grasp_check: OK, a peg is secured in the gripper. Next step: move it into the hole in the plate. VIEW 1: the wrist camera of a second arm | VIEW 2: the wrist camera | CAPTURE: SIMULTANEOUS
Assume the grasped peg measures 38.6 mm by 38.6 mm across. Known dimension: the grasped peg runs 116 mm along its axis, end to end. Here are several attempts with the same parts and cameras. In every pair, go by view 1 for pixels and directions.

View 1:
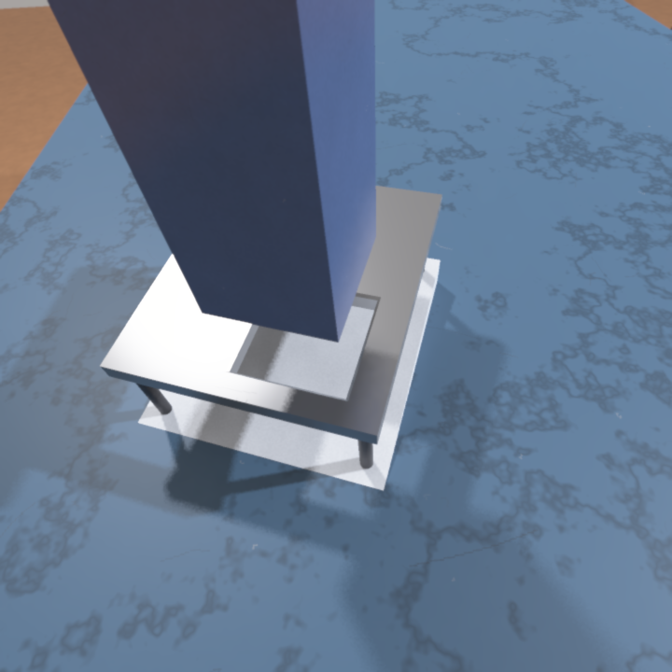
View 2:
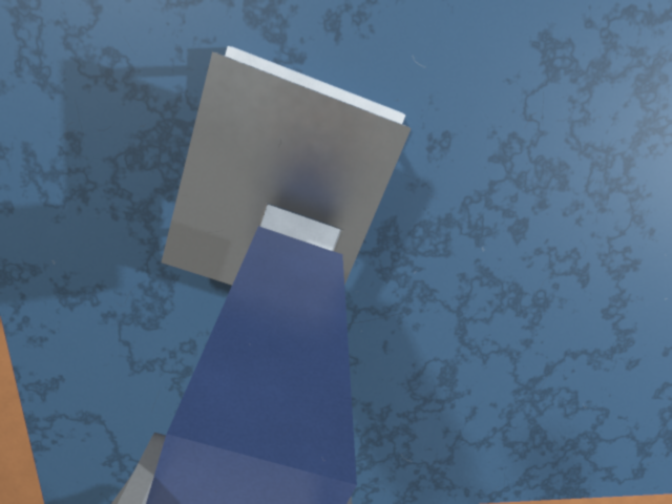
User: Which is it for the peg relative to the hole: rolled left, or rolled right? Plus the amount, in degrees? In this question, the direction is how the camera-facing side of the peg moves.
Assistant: 0°
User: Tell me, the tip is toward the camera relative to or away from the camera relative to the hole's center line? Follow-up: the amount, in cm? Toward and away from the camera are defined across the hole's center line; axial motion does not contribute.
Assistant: 0.0 cm
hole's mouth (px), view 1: (305, 332)

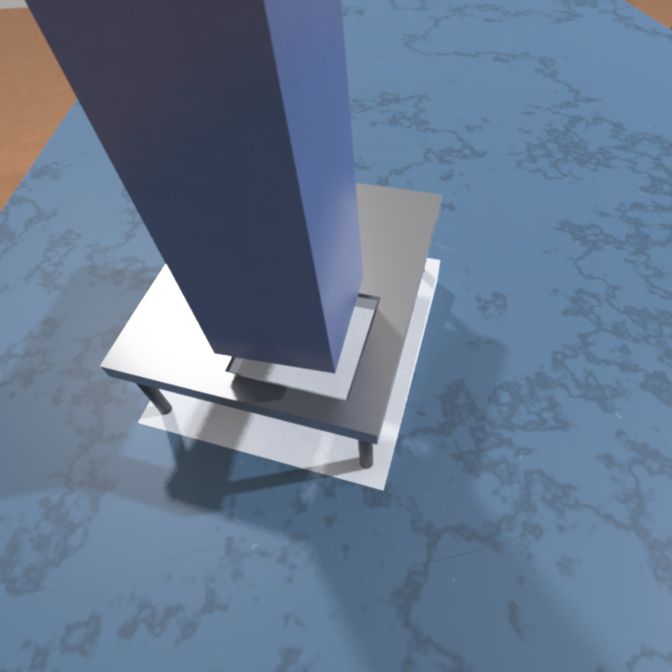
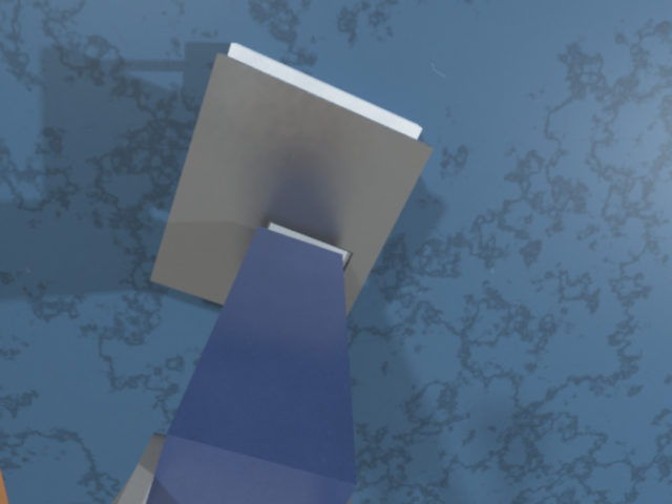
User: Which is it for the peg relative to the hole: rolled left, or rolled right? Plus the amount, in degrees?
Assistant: right, 3°
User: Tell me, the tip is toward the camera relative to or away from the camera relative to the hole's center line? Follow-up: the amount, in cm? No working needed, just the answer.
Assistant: away, 0.3 cm
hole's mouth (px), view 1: (305, 332)
